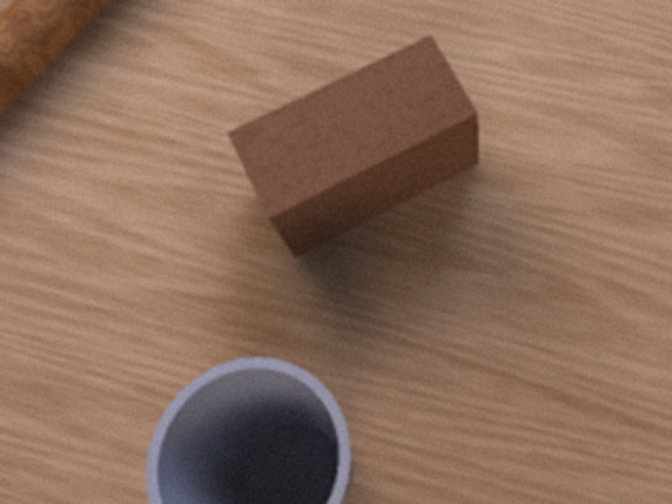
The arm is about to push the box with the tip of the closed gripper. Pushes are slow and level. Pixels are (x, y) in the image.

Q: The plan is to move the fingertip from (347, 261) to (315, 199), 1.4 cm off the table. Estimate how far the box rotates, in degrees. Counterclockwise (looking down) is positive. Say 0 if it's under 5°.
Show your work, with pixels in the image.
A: In the image, it goes mostly up.
The center of mass is at (361, 149). Projected to the push's height, it's at (365, 161).
The push's line passes left of the center of mass.
Pushing up, left of the center of mass, turns it clockwise.
Answer: -22
